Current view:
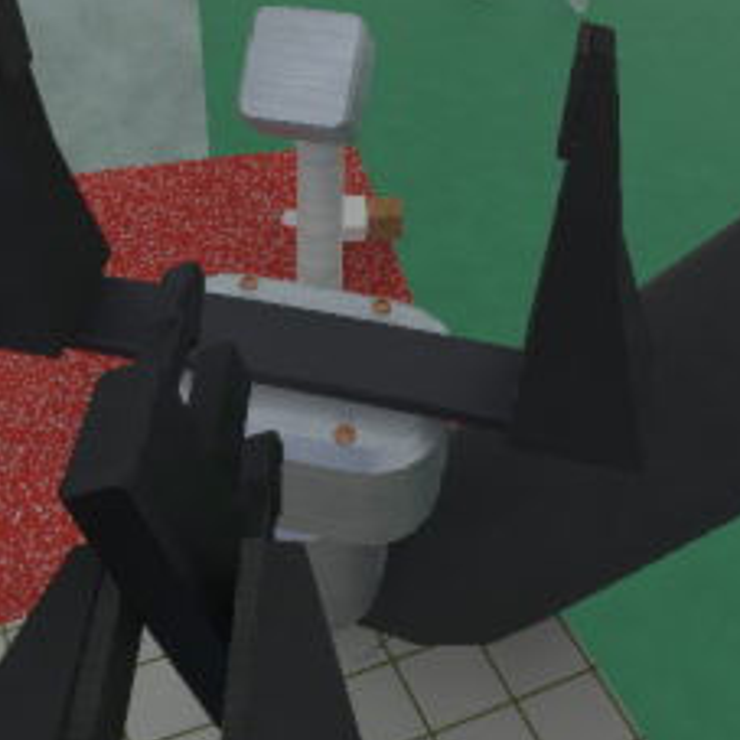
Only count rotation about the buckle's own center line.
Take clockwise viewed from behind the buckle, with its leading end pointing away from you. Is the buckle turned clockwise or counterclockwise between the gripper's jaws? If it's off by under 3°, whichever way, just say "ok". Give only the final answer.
counterclockwise
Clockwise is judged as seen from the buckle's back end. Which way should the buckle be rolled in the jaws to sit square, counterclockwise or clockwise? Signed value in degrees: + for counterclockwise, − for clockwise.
-17
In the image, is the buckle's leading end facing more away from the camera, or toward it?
away
